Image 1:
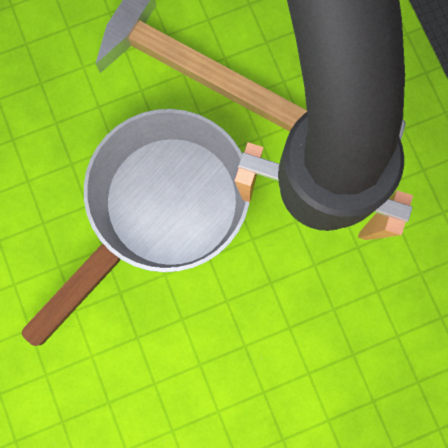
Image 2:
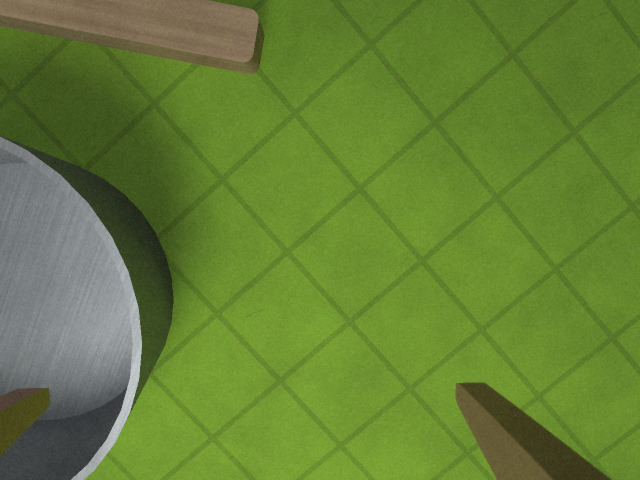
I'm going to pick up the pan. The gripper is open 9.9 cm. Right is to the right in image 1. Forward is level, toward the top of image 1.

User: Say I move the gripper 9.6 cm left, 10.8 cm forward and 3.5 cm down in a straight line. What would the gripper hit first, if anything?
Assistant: Nothing
